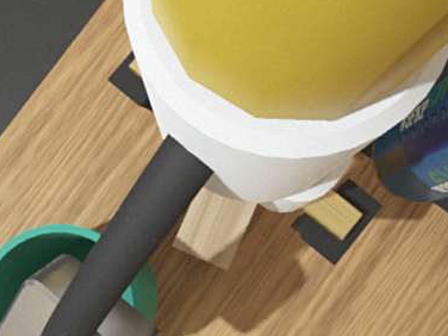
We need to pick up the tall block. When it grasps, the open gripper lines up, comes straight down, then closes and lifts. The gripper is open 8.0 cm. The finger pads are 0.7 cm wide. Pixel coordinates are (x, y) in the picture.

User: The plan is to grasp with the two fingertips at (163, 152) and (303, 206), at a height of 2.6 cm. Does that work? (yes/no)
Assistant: yes
